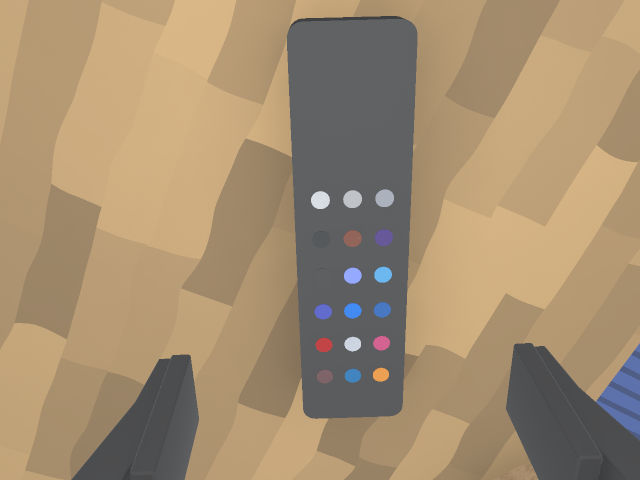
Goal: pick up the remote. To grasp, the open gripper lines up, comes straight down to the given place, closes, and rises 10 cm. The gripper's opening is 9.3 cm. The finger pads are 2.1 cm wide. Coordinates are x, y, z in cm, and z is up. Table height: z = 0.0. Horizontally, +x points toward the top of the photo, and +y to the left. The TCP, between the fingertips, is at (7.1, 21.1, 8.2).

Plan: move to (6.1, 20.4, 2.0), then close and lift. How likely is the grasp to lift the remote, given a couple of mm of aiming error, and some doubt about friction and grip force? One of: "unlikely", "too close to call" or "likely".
unlikely
